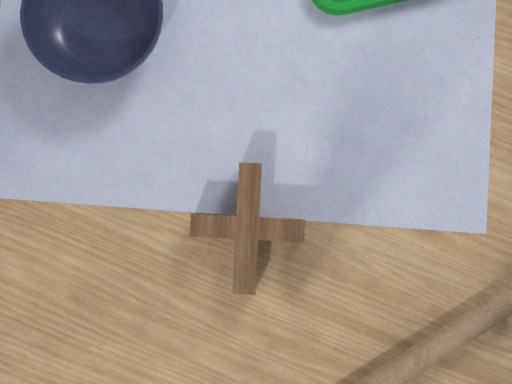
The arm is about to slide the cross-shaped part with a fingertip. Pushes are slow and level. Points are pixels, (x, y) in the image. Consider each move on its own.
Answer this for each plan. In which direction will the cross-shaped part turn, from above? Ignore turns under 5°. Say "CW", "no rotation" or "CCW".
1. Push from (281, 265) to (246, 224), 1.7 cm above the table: no rotation
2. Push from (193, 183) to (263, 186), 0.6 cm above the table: CW
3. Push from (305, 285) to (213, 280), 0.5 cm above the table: CW
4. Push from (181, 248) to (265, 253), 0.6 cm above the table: CCW
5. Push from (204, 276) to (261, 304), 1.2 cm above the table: CCW
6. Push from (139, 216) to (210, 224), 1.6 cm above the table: no rotation
